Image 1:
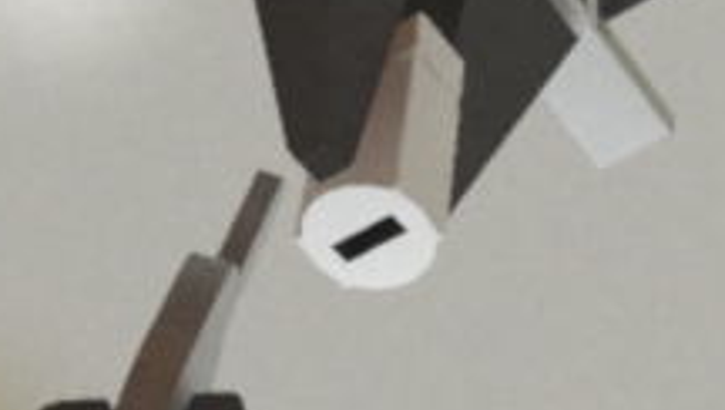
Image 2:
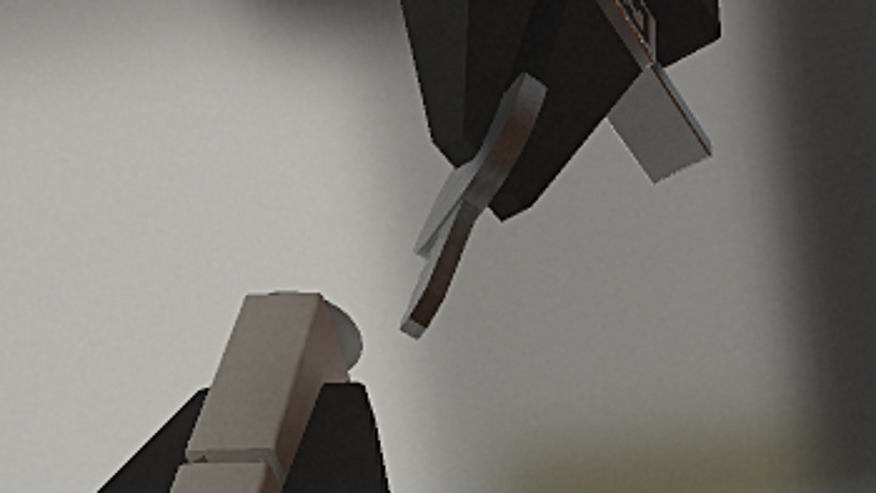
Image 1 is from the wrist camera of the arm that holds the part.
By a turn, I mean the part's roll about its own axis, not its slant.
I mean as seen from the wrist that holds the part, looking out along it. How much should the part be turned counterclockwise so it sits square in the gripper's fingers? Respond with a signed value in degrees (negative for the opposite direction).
+24
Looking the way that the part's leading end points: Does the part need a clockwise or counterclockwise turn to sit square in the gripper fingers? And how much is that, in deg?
24° counterclockwise
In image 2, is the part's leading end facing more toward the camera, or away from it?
toward
